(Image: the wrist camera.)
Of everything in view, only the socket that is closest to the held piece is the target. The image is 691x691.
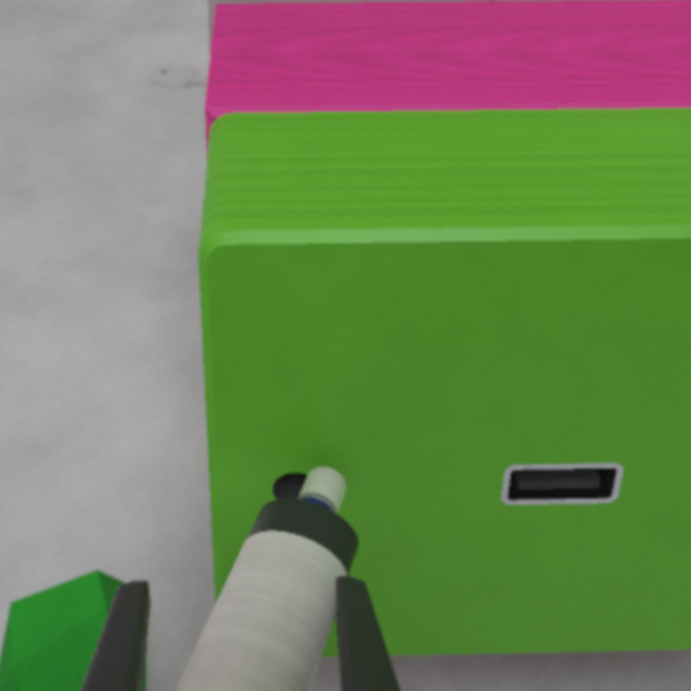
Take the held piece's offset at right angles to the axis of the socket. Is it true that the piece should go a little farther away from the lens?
Yes
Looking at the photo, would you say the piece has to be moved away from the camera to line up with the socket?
Yes
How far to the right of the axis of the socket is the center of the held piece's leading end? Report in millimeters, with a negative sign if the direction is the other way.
+3.8
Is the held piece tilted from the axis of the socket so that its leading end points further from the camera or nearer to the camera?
Further
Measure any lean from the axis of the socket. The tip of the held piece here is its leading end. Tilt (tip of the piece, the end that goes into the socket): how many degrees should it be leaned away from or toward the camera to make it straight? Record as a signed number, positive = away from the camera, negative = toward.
-2°
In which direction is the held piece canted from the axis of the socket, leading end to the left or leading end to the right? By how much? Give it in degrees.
20° right
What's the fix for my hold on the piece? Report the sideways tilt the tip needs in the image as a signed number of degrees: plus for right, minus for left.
-20°
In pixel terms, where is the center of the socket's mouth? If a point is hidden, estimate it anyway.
[294, 488]
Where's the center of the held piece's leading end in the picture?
[327, 481]
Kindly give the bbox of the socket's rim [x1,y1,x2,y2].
[273, 473, 315, 504]
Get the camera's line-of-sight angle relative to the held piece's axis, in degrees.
47
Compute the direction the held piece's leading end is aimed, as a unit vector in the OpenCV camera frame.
[0.32, -0.43, 0.84]
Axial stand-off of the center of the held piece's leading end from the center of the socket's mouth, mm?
1.7 mm
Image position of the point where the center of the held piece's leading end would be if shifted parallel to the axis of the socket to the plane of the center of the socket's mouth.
[326, 470]
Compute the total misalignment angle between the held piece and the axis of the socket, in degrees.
20
